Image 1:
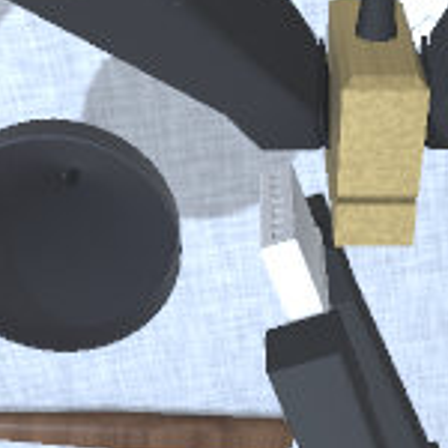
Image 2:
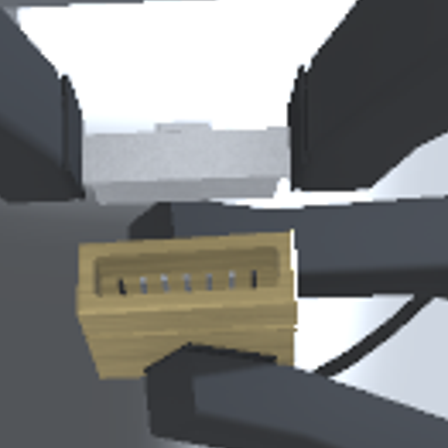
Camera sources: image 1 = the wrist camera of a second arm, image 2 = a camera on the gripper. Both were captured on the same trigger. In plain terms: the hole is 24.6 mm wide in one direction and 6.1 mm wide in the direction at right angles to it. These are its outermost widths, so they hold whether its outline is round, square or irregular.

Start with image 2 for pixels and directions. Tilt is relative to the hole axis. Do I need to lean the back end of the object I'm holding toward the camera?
No.

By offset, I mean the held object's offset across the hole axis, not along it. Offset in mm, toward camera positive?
-12.7 mm

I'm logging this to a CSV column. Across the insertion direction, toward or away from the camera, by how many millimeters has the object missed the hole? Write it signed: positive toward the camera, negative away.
-12.7

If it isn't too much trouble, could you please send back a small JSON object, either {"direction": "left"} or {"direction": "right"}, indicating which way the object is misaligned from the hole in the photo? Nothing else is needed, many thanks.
{"direction": "right"}

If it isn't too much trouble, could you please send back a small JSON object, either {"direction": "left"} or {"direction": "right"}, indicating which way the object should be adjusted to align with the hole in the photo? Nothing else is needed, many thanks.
{"direction": "left"}

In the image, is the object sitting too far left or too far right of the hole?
Right
